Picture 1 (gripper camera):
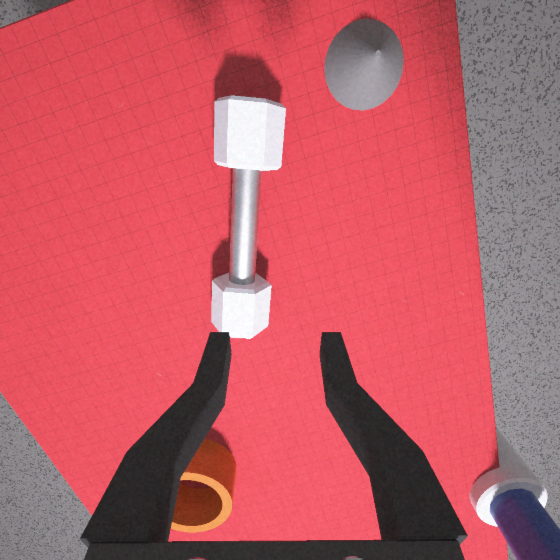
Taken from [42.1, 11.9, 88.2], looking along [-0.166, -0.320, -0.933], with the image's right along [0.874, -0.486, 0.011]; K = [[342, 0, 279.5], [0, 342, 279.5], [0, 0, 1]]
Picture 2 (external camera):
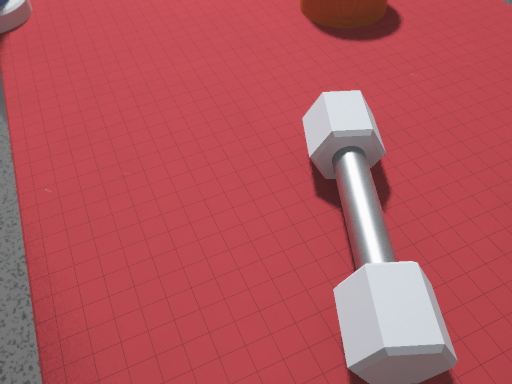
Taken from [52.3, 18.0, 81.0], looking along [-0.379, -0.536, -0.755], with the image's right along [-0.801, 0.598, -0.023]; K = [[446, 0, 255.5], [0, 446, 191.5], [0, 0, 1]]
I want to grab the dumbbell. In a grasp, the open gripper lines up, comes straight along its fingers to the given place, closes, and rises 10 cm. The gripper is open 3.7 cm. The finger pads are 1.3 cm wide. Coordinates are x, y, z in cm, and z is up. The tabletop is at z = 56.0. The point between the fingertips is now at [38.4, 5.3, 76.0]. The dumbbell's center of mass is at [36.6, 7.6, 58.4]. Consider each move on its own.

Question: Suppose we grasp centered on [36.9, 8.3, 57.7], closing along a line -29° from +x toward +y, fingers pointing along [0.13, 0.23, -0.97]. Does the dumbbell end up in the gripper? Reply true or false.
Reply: true

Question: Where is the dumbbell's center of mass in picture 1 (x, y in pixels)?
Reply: [244, 227]

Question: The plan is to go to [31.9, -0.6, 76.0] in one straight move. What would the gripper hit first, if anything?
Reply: Nothing

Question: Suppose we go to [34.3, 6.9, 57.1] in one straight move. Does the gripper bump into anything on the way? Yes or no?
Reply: Yes
